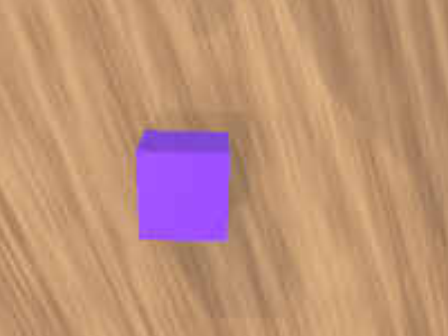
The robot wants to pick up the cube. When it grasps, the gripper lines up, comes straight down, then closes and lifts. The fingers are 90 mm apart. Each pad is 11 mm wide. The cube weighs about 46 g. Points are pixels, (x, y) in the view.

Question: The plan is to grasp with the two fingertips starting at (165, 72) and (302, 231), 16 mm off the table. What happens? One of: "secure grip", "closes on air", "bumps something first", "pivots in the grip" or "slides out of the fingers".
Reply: slides out of the fingers
